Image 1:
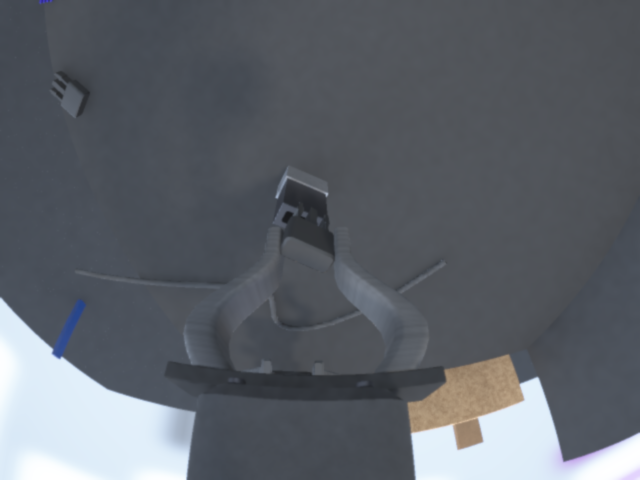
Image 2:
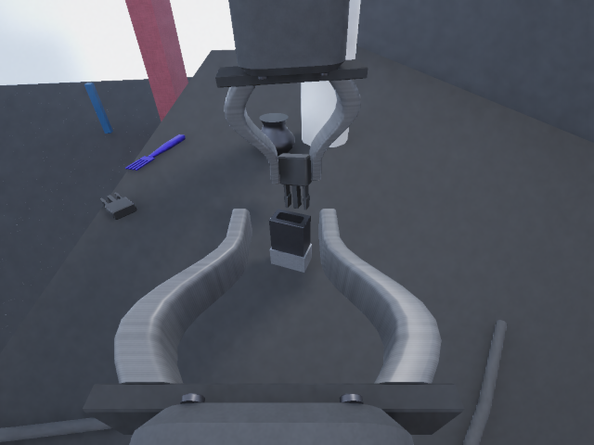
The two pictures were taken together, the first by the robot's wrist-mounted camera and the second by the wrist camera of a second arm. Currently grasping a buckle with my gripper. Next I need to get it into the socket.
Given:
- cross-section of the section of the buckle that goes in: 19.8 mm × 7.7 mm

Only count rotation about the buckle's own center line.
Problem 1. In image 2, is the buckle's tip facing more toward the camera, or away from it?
Away
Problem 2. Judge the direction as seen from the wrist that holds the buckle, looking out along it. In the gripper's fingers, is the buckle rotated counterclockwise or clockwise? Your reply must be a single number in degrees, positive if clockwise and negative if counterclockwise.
+28
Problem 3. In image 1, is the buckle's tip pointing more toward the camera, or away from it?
Away
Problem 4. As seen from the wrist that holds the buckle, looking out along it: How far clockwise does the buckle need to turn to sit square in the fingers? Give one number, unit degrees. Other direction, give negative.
-28
